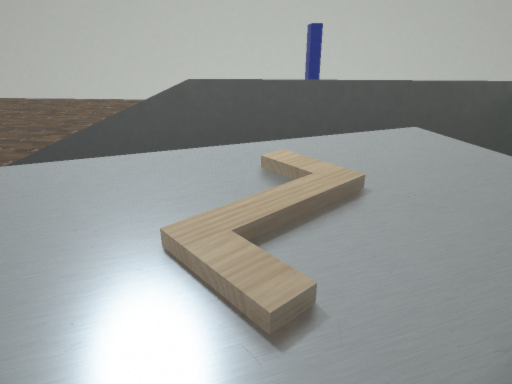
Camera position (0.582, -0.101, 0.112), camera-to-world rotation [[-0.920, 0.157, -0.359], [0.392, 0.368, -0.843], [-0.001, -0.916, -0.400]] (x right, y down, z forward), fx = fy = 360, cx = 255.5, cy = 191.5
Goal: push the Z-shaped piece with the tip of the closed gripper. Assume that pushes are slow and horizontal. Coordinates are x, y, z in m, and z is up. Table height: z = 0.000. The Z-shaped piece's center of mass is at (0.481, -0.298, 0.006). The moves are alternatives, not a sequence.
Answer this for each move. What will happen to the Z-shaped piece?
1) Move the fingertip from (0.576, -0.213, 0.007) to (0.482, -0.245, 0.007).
It slides, and turns counterclockwise by about 20° (seen from above).
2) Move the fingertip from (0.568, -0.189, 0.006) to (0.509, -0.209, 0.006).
It slides, and turns counterclockwise by about 10° (seen from above).
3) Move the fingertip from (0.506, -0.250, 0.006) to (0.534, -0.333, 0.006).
It slides, and turns clockwise by about 35° (seen from above).
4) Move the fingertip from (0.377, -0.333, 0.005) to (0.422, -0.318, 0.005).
It slides along with almost no turn.
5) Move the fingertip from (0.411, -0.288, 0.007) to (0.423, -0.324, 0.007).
It slides, and turns counterclockwise by about 10° (seen from above).
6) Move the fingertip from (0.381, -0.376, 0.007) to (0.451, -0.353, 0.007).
It slides, and turns counterclockwise by about 10° (seen from above).
